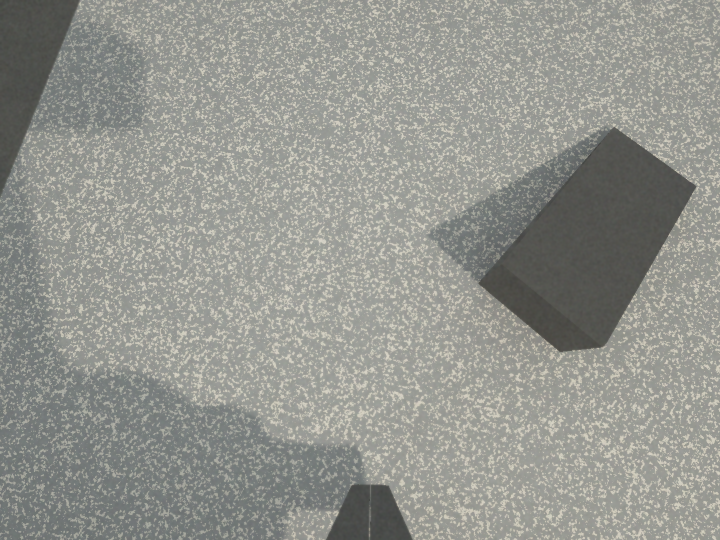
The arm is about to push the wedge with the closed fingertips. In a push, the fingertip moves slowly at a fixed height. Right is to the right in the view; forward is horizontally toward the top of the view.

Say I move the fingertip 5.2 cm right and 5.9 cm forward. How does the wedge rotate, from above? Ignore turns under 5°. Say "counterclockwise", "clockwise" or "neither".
neither

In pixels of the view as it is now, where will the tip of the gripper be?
(530, 295)

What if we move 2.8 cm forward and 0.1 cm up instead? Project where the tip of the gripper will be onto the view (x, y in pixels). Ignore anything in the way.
(370, 396)
